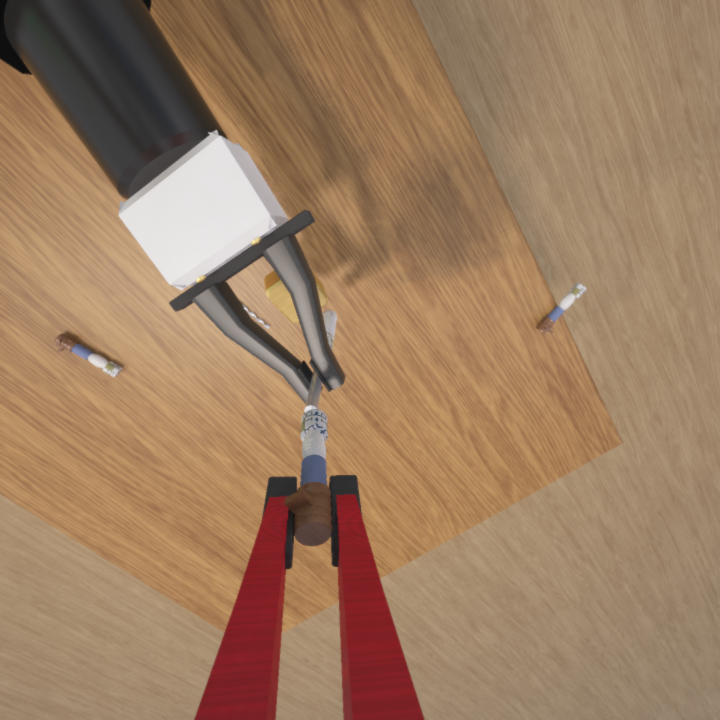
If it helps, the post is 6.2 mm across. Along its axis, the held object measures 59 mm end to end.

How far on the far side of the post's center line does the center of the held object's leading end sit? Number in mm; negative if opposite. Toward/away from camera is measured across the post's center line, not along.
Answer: -3
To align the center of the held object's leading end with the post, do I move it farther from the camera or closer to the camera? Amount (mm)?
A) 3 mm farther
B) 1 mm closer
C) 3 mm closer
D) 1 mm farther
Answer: A
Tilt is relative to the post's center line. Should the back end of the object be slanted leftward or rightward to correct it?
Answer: It should be slanted leftward.
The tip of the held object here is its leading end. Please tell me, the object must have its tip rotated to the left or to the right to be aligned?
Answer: To the right.
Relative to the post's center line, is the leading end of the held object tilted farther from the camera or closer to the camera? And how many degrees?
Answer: 1° closer
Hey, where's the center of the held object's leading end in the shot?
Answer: (314, 418)
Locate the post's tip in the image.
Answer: (311, 411)
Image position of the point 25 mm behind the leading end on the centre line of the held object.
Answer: (314, 457)
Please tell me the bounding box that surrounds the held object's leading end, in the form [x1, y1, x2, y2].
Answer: [301, 408, 327, 429]
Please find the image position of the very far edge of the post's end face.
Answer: (310, 416)
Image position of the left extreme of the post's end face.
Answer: (304, 409)
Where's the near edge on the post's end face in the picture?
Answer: (312, 405)
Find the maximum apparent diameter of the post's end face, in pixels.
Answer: 13
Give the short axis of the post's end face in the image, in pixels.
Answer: 11
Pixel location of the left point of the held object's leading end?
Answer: (301, 417)
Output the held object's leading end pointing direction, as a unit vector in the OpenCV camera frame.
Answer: [-0.10, -0.46, 0.88]
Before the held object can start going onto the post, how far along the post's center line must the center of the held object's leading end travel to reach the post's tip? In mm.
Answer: 10 mm
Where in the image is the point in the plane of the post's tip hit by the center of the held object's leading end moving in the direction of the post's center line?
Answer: (316, 406)
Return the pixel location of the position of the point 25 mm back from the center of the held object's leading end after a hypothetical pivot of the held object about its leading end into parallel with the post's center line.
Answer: (308, 455)
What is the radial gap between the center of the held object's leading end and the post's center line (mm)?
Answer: 4
